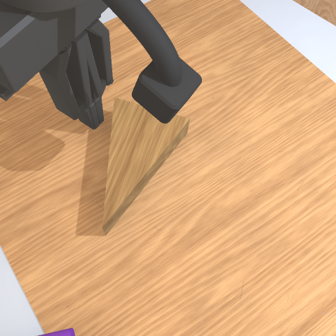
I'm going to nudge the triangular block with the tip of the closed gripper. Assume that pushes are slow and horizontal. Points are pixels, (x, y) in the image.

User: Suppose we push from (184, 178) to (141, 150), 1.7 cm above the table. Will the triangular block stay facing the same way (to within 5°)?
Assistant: Yes
